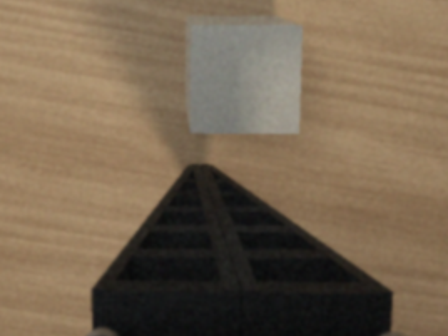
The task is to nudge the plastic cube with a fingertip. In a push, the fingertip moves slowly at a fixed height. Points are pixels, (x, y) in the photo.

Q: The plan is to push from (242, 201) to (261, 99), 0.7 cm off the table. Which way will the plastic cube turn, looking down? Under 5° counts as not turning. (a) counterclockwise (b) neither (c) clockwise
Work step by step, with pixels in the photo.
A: In the photo, it goes mostly up.
The center of mass is at (237, 69). Projected to the push's height, it's at (234, 65).
The push's line passes right of the center of mass.
Pushing up, right of the center of mass, turns it counterclockwise.
Answer: a
